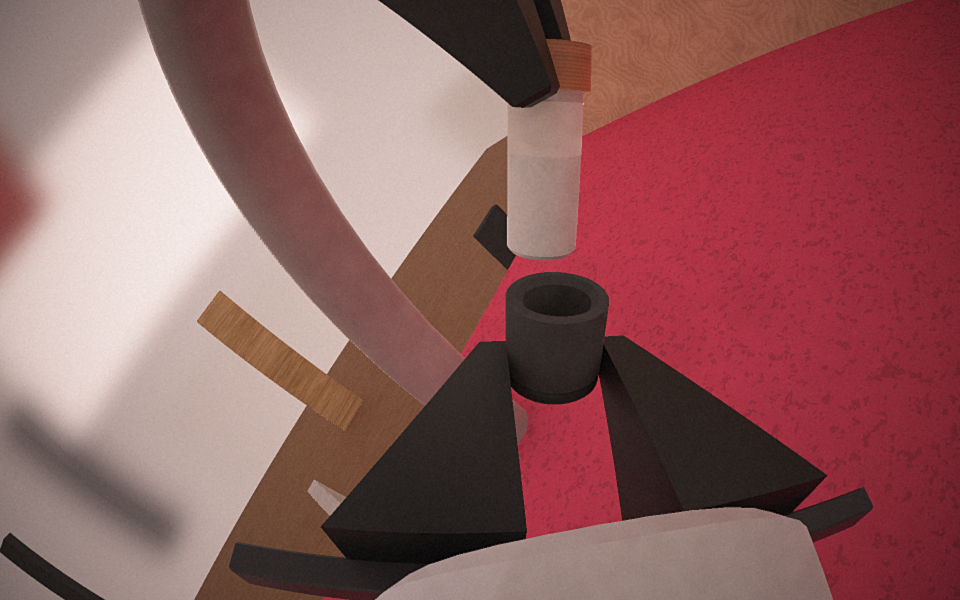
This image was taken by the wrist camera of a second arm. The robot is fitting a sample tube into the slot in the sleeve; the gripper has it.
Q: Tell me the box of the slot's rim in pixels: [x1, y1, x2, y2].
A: [522, 278, 592, 312]

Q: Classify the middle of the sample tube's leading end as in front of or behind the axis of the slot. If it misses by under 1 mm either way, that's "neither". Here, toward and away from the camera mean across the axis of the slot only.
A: In front

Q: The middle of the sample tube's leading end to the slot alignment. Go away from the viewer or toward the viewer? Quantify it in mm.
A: Away, 2.0 mm

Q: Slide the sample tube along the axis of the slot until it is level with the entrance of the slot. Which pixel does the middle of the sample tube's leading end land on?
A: [539, 297]

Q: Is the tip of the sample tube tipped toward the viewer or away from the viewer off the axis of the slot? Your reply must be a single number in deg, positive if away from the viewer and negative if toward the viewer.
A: -3

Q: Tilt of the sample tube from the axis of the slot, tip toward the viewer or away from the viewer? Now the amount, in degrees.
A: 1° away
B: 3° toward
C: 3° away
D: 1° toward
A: B

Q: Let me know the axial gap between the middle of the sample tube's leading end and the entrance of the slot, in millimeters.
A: 11.6 mm

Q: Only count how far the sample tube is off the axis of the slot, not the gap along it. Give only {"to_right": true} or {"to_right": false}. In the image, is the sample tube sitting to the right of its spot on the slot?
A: {"to_right": false}

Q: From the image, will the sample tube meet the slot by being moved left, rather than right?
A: No

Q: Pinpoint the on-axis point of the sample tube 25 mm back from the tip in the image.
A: [544, 128]

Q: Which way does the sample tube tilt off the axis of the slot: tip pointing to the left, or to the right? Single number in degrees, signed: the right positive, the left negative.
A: -1

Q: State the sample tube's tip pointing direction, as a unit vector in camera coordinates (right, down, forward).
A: [0.01, 0.89, 0.45]

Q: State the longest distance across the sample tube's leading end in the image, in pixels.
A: 61 px

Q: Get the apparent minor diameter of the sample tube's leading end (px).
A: 21 px

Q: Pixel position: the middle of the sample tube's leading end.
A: [541, 249]
